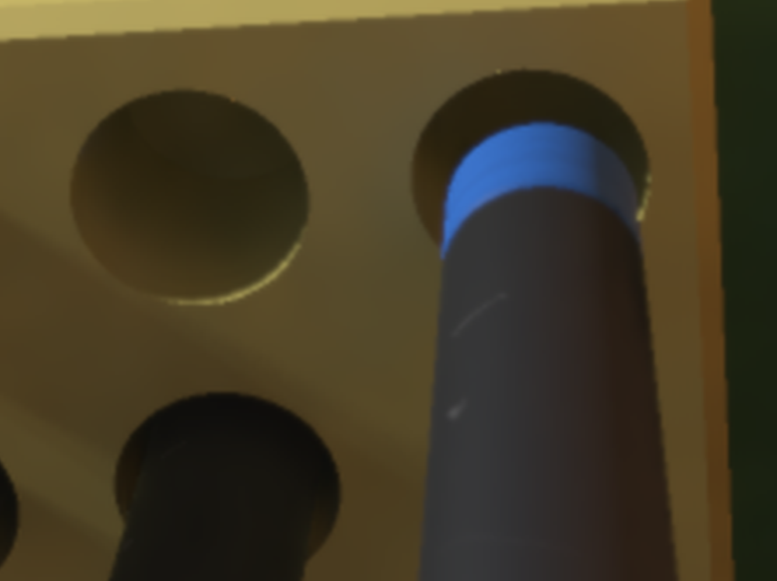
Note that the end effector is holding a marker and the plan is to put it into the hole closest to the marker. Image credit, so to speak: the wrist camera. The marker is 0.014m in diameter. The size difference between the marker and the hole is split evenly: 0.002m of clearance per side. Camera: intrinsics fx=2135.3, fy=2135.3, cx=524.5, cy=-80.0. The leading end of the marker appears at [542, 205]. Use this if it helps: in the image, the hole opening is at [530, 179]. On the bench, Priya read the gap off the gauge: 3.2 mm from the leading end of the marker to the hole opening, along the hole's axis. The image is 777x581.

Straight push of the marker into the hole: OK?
Yes. It's lined up and straight, so push it straight in.

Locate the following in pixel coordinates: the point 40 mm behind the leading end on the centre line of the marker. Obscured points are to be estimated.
[547, 532]

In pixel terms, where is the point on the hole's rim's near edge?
[529, 69]

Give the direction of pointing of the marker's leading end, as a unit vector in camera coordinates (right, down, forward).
[0.00, -0.33, 0.94]

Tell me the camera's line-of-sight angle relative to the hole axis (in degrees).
26 degrees

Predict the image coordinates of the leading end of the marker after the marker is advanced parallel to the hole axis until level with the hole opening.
[541, 185]

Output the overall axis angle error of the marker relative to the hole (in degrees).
0 degrees
